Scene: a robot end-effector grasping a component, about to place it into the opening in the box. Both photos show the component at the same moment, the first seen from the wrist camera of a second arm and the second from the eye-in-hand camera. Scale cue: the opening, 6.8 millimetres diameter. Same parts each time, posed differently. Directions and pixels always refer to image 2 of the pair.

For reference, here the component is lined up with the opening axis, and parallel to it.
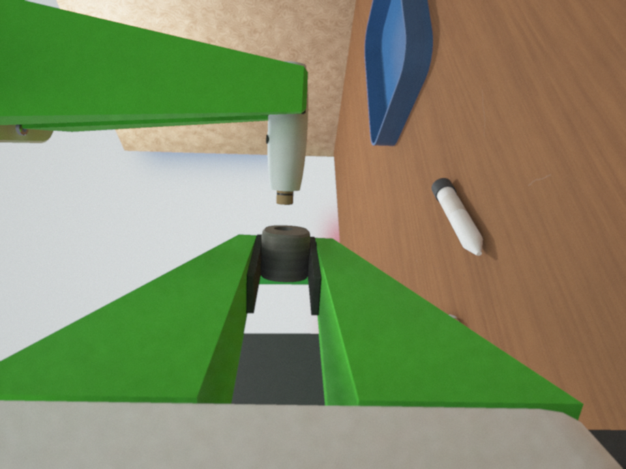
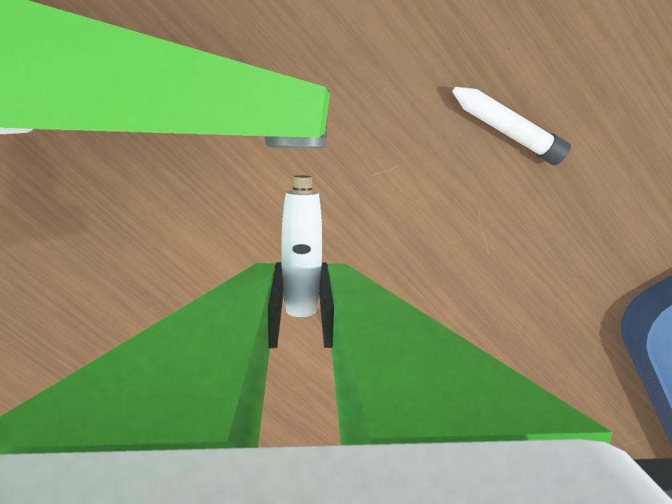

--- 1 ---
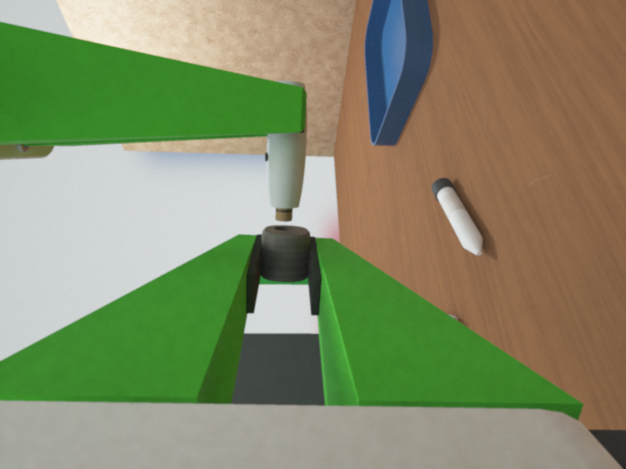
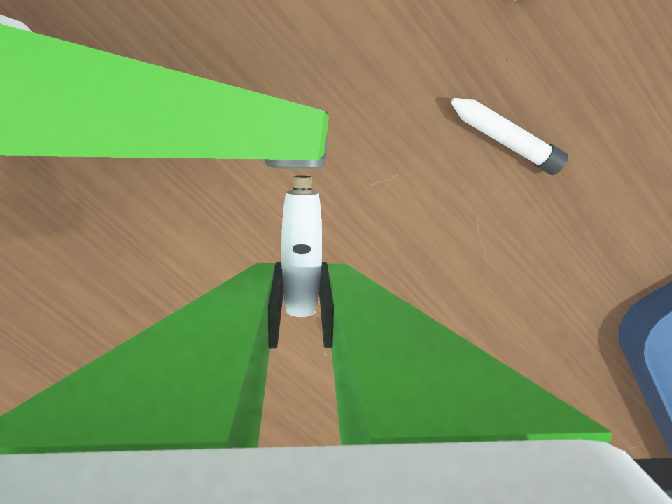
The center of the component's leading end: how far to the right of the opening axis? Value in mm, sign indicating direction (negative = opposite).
0.1

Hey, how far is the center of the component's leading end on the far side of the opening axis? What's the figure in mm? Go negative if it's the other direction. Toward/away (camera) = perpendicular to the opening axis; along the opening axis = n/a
-0.1

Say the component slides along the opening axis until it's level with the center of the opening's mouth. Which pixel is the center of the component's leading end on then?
(302, 166)
